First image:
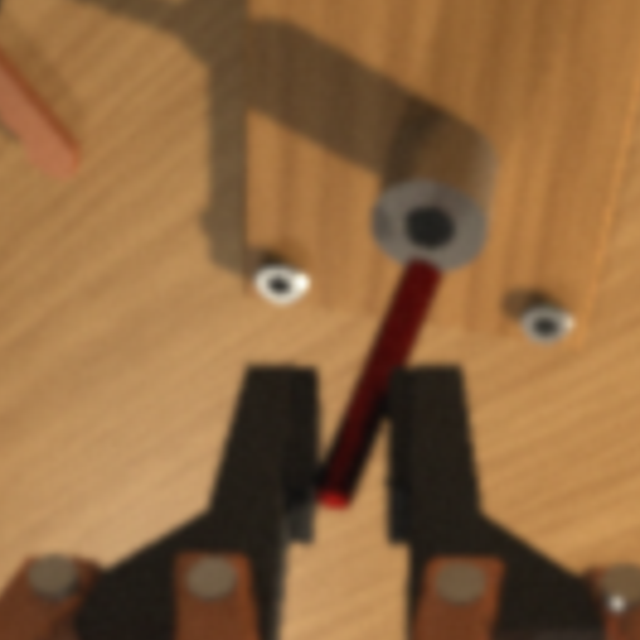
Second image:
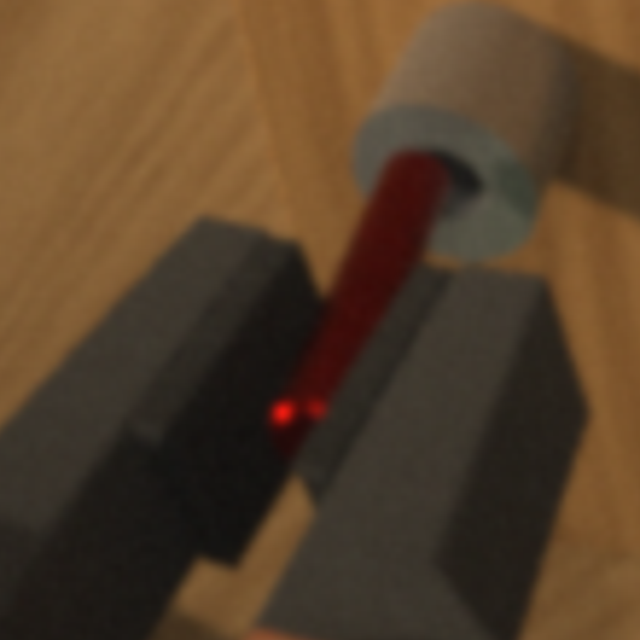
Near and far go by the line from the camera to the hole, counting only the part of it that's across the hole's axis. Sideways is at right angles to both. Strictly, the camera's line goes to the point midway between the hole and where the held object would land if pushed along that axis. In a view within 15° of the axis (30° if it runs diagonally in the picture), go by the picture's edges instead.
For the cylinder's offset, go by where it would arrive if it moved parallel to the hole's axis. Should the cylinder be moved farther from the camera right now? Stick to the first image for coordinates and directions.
No
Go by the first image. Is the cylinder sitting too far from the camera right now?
Yes
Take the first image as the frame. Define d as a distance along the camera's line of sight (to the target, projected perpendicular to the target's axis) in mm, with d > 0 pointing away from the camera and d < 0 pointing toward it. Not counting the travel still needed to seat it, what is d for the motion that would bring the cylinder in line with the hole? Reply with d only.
-3
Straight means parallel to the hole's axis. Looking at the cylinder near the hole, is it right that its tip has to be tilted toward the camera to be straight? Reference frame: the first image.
No
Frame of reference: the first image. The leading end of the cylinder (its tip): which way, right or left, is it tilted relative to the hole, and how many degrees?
Right, 9°
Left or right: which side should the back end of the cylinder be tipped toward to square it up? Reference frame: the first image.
Right
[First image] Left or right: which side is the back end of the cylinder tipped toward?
Left
